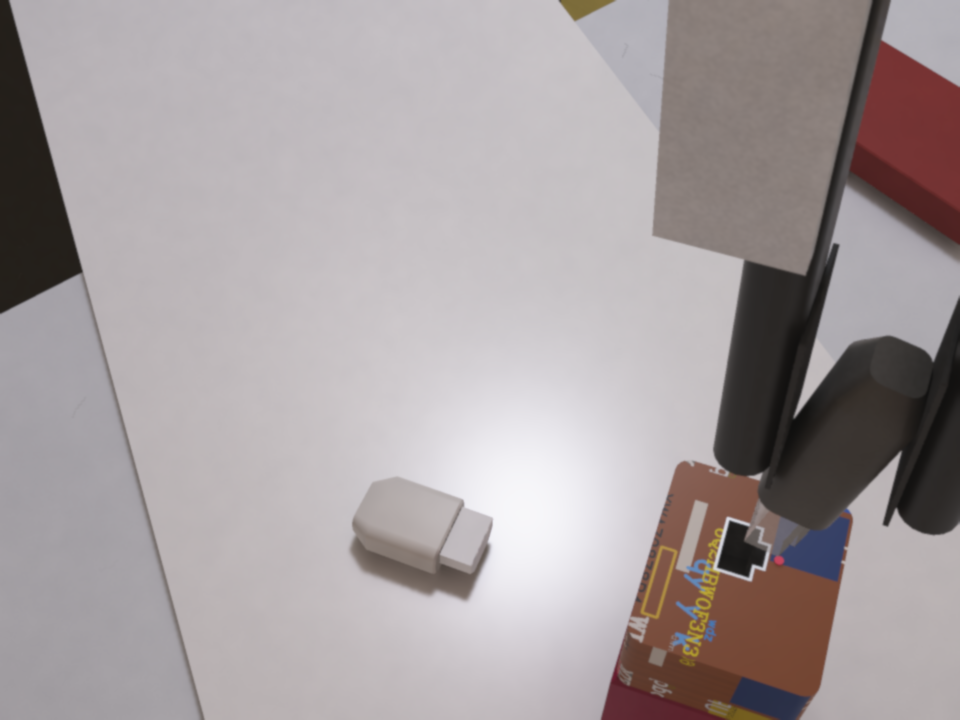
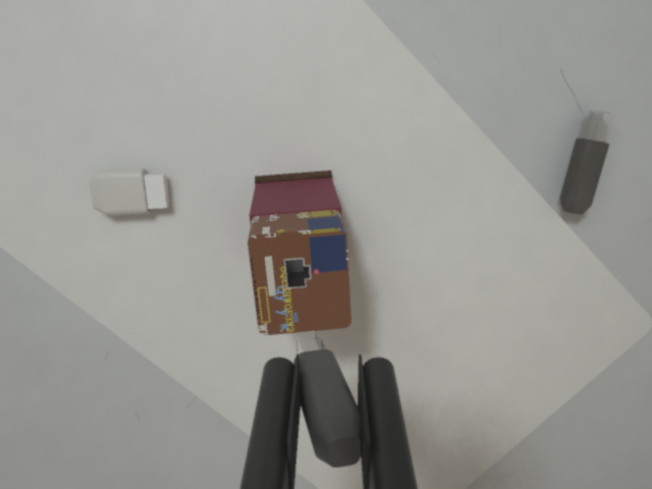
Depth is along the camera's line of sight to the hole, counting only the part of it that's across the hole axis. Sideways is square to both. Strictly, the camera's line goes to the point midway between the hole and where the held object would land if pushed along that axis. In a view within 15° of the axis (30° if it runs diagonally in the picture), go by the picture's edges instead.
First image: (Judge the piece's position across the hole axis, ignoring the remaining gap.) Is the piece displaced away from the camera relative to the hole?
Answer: No
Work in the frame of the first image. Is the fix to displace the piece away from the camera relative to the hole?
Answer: Yes
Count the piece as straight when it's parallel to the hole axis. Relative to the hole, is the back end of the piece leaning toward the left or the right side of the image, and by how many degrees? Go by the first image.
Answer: Toward the right side, 9 degrees
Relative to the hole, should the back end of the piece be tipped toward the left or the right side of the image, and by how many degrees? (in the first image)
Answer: Toward the left side, 9 degrees
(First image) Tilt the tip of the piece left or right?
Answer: Right
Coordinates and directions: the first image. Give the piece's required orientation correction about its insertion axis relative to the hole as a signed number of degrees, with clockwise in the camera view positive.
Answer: -4°
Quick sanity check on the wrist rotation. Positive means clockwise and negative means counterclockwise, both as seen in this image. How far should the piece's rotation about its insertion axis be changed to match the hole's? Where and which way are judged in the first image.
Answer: -4°
